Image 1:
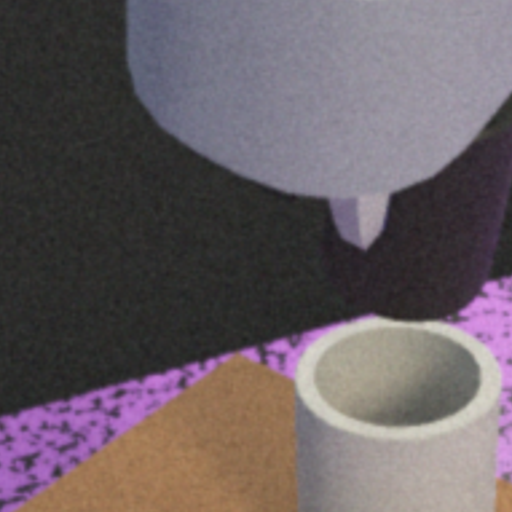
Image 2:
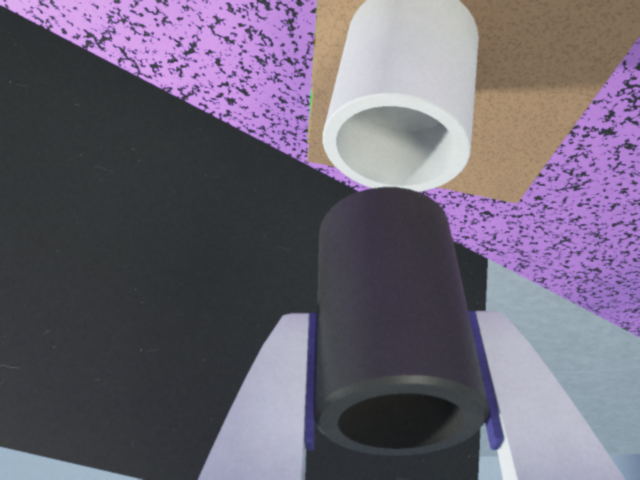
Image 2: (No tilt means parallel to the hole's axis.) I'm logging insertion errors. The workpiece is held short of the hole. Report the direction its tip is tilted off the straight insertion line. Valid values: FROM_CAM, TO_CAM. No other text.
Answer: FROM_CAM
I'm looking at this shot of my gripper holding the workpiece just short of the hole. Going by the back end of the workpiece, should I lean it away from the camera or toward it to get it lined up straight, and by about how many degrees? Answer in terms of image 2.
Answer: Away from the camera, 14°
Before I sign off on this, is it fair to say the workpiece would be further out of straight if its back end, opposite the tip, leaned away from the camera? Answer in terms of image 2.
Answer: No
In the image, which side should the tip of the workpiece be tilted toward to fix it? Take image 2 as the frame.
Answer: Right
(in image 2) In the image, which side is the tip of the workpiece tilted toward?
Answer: Left
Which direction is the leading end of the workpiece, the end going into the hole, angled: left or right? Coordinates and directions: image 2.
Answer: left
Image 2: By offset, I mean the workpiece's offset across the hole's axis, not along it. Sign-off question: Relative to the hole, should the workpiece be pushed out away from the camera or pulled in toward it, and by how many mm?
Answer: Out away from the camera, 1.9 mm
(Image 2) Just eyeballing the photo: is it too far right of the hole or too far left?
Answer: It's too far right.
